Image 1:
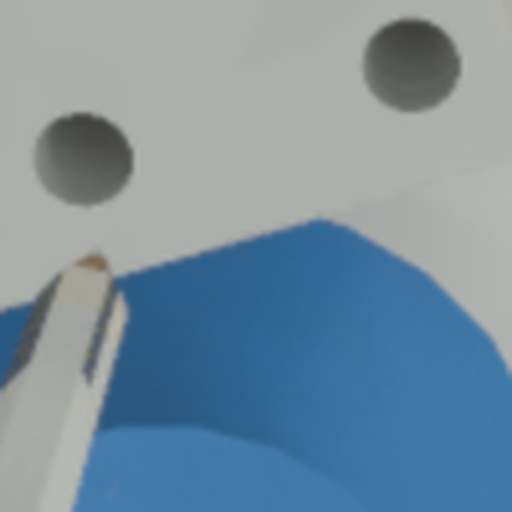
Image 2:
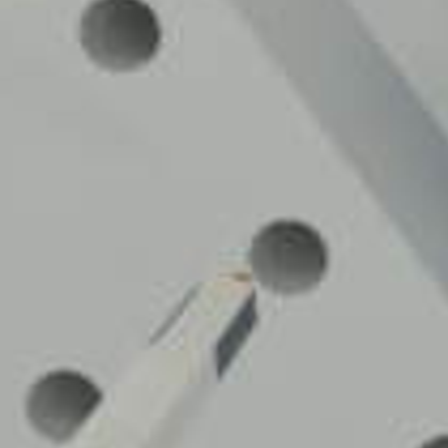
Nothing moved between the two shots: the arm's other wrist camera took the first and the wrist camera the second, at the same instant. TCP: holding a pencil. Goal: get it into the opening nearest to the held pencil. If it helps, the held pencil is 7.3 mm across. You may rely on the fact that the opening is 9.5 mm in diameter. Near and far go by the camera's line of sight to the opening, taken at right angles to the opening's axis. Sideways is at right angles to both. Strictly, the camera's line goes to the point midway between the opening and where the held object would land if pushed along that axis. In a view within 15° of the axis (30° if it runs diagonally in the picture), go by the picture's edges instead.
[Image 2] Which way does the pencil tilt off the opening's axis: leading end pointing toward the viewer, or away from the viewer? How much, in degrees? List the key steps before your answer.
If it were straight, the pencil would be seen about 20° from end-on
It's seen about 18° from end-on
Its back end leans 20 - 18 = 2° toward the viewer, so its leading end points away from the viewer
=> away, 2 degrees
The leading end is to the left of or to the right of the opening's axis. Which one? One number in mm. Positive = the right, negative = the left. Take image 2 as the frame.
-3.0
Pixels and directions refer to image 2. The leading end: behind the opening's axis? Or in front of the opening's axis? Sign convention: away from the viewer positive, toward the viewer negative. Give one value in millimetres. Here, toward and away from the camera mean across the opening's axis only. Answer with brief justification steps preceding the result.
Image 2: leading end at x=247, y=274, opening at x=288, y=257
Image 1: leading end at x=99, y=252, opening at x=83, y=159
Let g be the gap along the axis, d the offset away from image 2's camera, and s the offset to the right in image 2
s ≈ -3.0 mm
In image 2 it looks 3.6 mm out along the axis: 0.33 g + 0.94 d + 0.02 s = 3.6
In image 1 it looks 6.4 mm out along the axis: 0.34 g - 0.31 d + 0.89 s = 6.4
Solving: g = 22.9 mm, d = -4.1 mm
=> -4.1
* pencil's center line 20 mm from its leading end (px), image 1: x=69, y=340
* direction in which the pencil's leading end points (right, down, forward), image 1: [-0.14, -0.29, 0.95]
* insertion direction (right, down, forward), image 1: [-0.10, -0.27, 0.96]
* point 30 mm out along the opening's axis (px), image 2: x=239, y=343
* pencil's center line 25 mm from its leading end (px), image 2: x=197, y=344
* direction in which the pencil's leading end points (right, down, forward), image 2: [-0.04, -0.14, 0.99]
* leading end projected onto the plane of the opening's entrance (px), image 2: x=284, y=215
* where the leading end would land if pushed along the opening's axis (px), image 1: x=137, y=171
